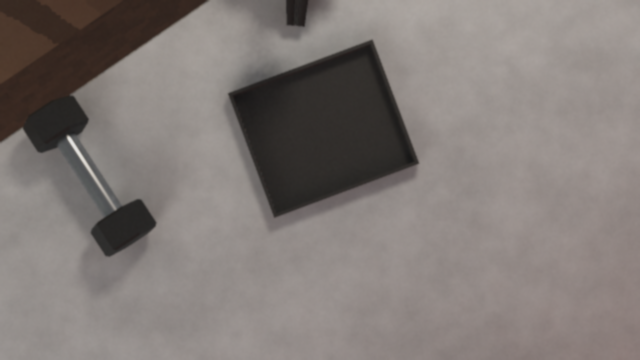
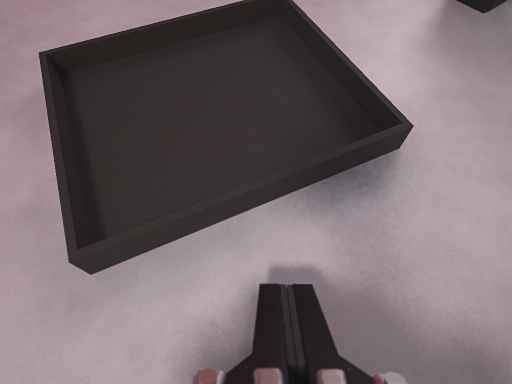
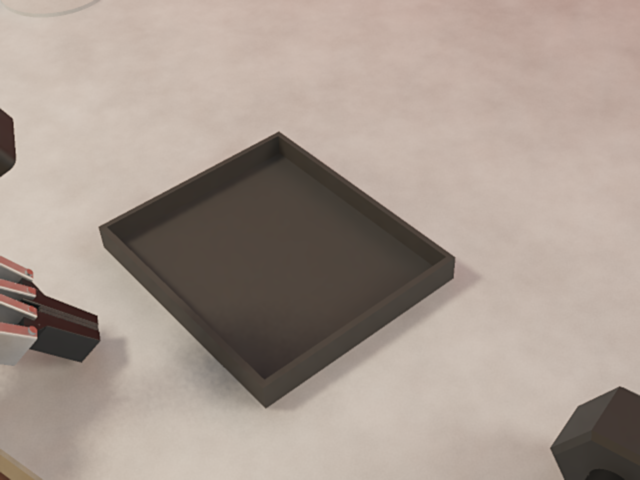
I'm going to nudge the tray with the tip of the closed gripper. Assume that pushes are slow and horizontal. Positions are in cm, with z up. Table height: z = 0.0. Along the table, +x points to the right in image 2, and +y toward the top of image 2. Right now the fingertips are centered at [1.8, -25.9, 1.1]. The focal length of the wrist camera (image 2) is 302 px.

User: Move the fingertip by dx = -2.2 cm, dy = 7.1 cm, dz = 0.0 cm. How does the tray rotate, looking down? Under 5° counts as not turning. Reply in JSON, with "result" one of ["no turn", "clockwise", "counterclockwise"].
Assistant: {"result": "no turn"}

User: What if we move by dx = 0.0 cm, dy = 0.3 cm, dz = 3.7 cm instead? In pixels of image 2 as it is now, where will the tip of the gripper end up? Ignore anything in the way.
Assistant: [294, 273]
